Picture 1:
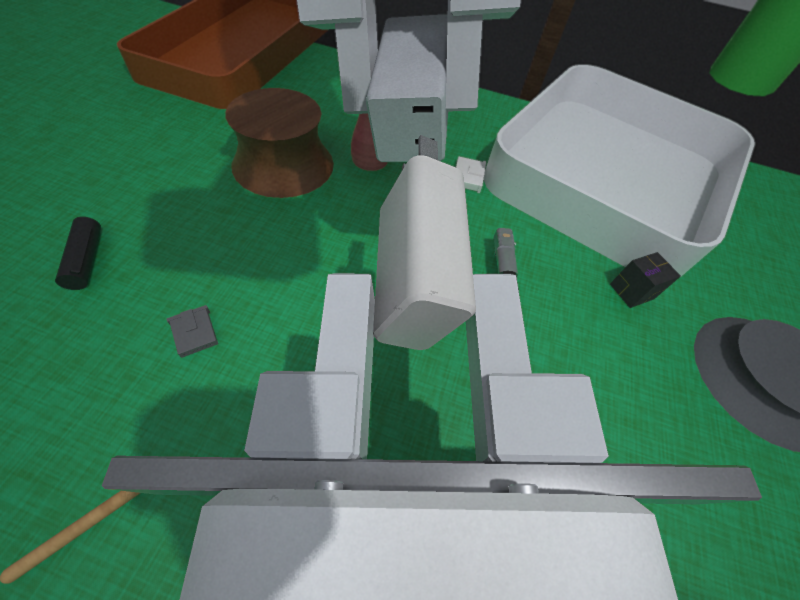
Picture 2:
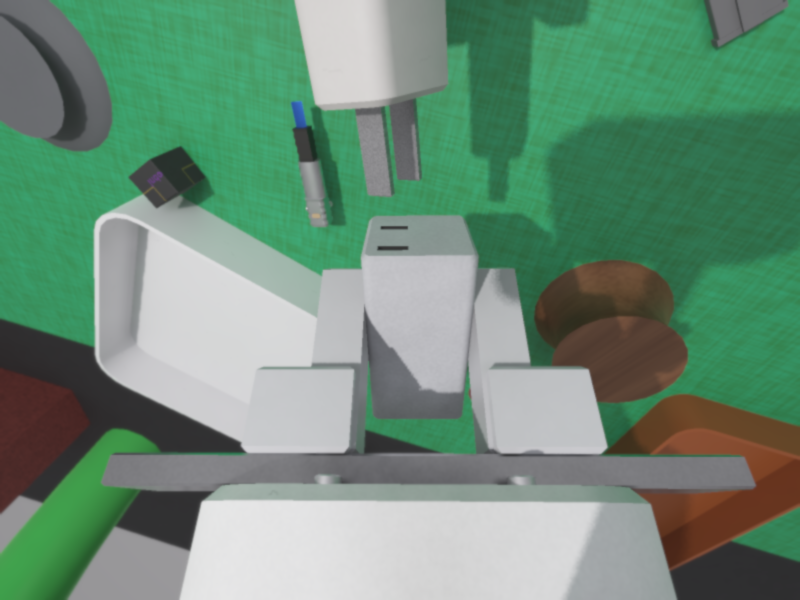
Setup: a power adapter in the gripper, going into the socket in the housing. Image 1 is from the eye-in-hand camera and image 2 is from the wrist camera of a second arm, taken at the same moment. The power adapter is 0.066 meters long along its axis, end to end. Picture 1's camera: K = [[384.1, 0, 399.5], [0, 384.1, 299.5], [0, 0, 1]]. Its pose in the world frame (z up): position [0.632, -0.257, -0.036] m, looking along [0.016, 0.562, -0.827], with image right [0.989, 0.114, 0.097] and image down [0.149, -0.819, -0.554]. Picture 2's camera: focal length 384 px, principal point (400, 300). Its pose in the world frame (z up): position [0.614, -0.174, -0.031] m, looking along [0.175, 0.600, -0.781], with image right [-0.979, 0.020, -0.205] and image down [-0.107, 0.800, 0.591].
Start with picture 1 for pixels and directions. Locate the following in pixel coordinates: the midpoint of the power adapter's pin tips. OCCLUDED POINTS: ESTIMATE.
(419, 153)
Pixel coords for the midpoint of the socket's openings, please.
(423, 126)
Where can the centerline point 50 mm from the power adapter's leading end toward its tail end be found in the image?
(420, 275)
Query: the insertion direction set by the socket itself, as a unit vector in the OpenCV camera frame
[0.11, -0.86, 0.49]
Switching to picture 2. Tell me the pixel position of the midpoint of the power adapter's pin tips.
(396, 187)
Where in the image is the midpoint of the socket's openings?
(393, 237)
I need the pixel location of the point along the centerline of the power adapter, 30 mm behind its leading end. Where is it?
(378, 33)
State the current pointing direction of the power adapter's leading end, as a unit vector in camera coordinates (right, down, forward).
[0.11, 0.84, 0.52]
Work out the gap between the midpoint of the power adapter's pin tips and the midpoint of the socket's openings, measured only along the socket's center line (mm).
11.6 mm
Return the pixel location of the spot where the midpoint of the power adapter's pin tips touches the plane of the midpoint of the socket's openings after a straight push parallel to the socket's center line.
(397, 233)
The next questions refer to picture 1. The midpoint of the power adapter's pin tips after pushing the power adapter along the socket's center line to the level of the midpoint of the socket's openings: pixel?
(421, 131)
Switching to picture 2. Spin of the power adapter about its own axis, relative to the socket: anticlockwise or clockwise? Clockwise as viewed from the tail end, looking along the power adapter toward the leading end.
Clockwise
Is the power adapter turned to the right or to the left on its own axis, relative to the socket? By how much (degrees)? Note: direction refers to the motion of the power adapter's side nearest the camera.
Left, 30 degrees
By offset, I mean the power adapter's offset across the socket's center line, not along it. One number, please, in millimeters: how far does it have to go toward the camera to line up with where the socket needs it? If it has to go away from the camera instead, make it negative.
+2.3 mm
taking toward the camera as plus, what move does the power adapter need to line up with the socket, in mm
+2.3 mm
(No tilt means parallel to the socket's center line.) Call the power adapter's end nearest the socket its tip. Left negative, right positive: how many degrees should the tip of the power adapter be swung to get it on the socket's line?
-5°
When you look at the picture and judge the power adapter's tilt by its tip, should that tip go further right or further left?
The tip should go further left.
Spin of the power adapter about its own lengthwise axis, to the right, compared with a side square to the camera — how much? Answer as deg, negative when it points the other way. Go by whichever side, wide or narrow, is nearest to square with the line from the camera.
-33
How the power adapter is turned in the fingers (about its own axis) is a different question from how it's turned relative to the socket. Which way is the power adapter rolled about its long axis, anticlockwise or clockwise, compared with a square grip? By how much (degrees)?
Clockwise, 25 degrees
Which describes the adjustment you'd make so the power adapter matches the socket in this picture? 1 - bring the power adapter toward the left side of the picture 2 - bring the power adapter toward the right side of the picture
1
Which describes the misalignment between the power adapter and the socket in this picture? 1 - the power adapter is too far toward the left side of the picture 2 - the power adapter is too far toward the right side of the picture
2
